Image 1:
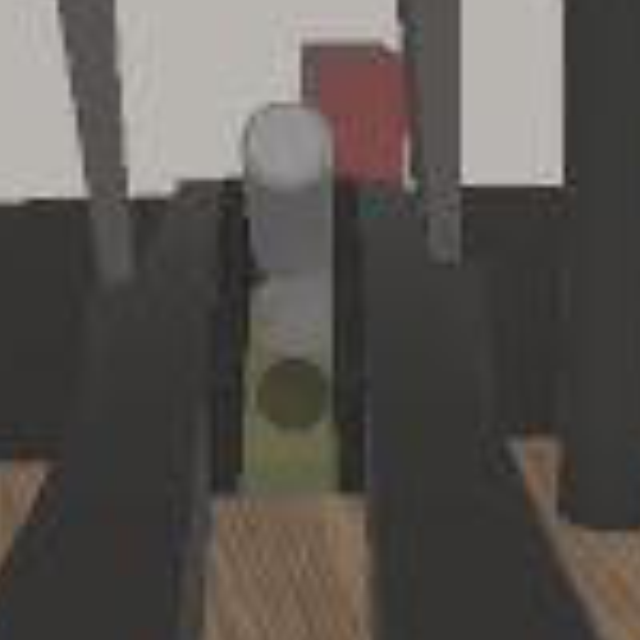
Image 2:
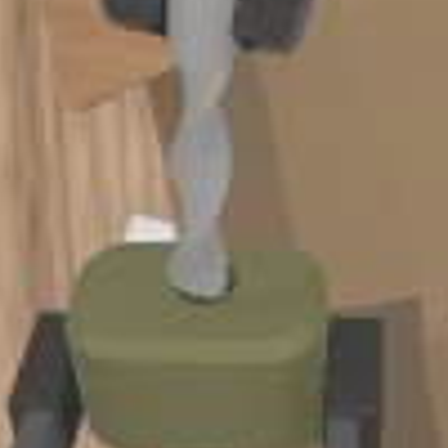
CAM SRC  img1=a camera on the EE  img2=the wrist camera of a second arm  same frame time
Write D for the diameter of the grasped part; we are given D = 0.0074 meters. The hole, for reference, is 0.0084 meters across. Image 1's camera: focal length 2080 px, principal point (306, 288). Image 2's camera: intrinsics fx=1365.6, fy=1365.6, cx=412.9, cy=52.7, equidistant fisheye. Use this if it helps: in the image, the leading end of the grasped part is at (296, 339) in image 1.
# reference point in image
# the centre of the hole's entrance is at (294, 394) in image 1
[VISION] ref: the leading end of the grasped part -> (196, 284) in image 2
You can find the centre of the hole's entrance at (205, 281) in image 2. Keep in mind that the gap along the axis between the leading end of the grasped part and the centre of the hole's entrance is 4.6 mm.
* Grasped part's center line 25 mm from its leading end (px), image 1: (293, 279)
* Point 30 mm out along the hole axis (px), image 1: (330, 349)
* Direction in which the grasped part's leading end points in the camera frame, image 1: [0.01, 0.26, 0.97]
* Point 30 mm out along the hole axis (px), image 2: (181, 91)
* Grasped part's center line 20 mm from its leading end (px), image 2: (198, 167)
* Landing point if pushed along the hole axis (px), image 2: (199, 311)
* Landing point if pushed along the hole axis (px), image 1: (291, 346)

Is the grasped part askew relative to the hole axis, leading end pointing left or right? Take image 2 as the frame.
Left

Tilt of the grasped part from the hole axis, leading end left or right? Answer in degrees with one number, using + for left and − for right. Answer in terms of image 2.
6.0

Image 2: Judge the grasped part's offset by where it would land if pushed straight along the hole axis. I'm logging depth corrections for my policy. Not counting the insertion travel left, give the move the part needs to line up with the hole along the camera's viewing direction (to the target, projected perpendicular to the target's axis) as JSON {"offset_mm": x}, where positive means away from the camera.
{"offset_mm": 5.3}

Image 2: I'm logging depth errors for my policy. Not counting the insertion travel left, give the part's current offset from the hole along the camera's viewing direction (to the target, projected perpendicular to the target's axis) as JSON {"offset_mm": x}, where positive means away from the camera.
{"offset_mm": -5.3}

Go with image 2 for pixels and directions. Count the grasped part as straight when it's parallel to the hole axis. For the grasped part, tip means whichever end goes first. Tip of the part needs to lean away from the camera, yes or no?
No

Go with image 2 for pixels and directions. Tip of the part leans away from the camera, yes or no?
Yes

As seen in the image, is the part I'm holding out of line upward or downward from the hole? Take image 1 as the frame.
upward

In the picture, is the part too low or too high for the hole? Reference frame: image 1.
It's too high in the picture.
